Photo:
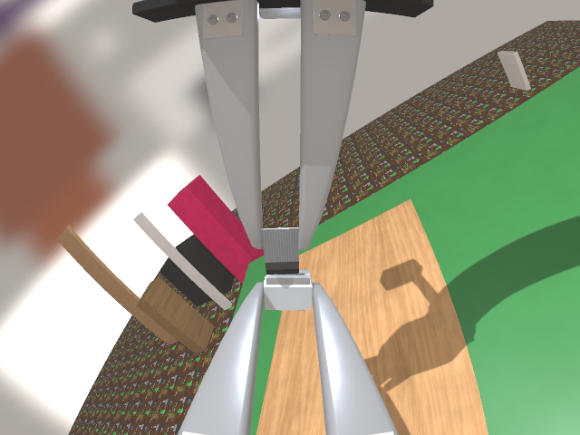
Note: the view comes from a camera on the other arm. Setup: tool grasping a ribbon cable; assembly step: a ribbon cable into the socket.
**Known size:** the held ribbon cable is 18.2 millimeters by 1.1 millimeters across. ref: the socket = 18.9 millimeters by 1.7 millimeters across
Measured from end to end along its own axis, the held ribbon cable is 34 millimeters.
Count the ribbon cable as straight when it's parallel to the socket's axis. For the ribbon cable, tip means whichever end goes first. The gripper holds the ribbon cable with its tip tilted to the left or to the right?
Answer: The tip is tilted to the right.
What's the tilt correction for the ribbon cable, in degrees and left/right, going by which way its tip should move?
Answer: 2° left
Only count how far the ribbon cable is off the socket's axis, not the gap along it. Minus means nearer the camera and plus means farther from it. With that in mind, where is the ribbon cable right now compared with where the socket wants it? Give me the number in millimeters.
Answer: -2.3 mm
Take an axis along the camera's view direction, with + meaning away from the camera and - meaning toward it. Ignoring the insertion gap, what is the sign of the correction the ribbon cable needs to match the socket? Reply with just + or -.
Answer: +
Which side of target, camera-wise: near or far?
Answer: Near.
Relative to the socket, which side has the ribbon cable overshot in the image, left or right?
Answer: Left
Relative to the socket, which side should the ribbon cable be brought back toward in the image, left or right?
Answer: Right
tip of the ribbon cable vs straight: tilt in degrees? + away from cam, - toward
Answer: +15°
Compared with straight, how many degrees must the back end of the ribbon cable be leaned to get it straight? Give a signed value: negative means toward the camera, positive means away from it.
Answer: +15°
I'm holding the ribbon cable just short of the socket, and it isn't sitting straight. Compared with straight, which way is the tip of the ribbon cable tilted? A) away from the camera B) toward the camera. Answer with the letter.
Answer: A
